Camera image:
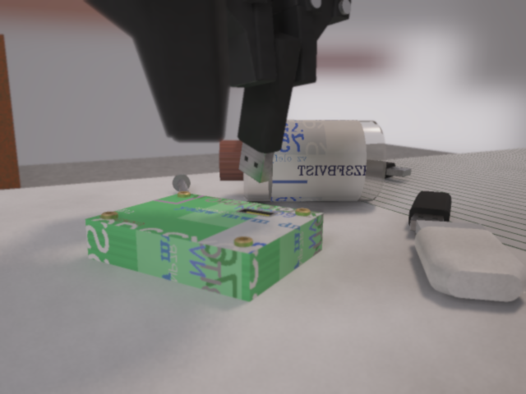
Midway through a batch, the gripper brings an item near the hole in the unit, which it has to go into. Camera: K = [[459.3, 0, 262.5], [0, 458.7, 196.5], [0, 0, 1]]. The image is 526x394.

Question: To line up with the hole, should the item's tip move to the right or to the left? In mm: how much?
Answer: right, 1.1 mm
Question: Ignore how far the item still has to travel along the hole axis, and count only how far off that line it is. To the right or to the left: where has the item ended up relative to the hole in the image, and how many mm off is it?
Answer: To the left, 1.1 mm
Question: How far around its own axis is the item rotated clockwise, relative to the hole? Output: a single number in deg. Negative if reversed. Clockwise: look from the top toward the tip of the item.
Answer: 18
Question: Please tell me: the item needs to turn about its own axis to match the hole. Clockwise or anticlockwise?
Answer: anticlockwise
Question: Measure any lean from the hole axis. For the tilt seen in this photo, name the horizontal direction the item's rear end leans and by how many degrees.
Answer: Right, 8°
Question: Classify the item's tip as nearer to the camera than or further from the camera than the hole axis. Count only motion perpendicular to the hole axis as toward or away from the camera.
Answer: further
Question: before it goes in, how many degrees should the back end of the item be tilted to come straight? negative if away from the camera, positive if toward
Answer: -16°
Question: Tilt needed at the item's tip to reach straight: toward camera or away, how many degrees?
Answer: Toward, 16°
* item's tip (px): [253, 175]
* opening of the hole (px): [256, 212]
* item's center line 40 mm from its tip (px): [272, 61]
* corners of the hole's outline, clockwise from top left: [238, 211], [245, 208], [275, 213], [268, 216]
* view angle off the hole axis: 75 deg
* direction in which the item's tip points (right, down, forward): [-0.16, 0.87, 0.47]
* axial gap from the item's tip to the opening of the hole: 12.8 mm
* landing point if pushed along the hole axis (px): [253, 210]
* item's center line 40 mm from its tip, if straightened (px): [254, 57]
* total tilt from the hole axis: 18 deg
